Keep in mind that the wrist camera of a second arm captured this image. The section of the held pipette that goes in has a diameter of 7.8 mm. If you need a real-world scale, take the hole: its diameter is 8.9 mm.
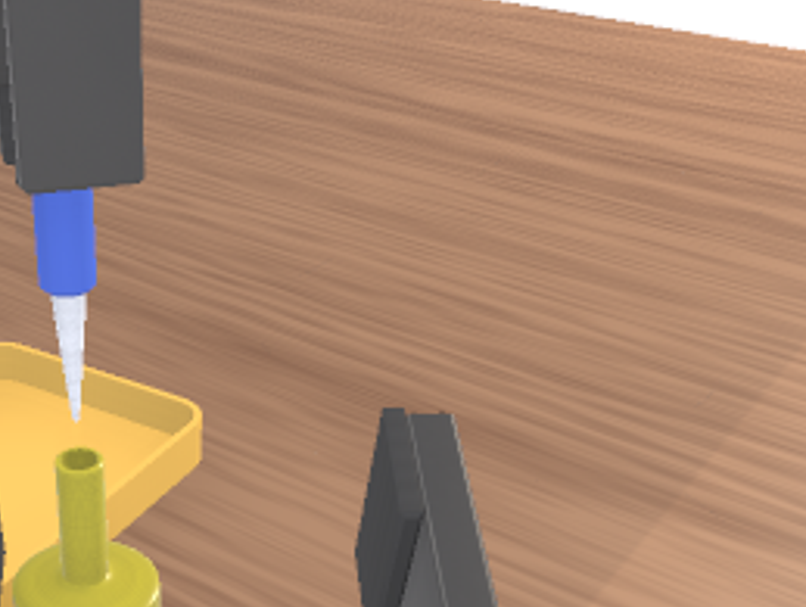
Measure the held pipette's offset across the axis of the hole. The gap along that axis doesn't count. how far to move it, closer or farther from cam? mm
closer, 3.5 mm
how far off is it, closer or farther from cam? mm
farther, 3.5 mm
